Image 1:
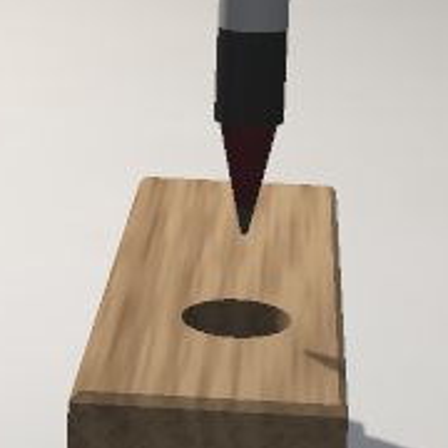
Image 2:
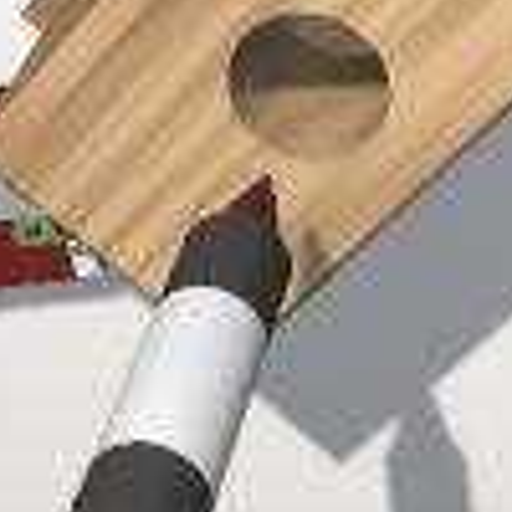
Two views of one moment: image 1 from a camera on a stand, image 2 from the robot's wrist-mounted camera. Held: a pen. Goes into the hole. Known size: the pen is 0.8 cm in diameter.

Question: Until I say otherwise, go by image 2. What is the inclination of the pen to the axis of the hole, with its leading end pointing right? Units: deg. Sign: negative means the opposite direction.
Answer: 0
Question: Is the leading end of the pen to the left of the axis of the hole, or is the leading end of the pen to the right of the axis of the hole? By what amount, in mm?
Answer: 0.6 mm left
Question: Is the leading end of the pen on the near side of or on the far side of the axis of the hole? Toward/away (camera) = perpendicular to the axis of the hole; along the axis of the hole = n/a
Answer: Far side
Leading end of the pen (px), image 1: (244, 233)
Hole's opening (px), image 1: (236, 318)
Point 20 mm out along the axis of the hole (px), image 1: (242, 157)
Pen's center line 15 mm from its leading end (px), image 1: (249, 109)
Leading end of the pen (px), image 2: (267, 178)
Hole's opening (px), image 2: (308, 87)
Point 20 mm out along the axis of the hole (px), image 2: (268, 197)
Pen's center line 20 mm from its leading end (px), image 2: (220, 304)
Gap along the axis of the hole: 11.6 mm
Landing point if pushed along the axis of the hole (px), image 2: (290, 116)
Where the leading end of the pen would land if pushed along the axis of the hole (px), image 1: (240, 327)
